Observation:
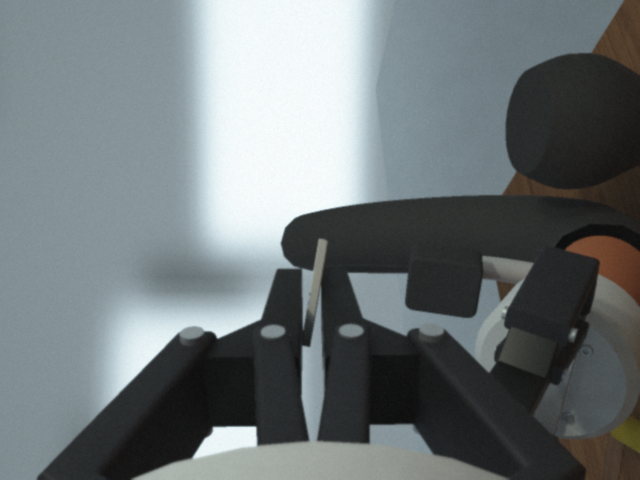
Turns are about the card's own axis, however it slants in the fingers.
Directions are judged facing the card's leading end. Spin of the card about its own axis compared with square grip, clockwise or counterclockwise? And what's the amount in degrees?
Counterclockwise, 10 degrees
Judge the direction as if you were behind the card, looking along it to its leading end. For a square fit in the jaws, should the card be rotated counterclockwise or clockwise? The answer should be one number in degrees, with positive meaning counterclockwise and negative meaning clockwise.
10
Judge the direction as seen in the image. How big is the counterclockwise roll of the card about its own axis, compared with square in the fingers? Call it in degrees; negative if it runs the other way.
-10
